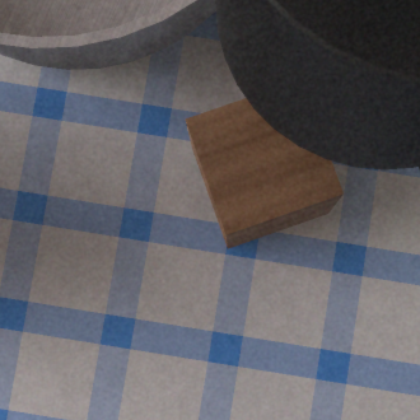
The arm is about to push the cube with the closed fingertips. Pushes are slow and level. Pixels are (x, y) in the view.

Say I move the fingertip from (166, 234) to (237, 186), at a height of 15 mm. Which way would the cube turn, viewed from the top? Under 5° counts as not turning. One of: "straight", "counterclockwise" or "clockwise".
straight
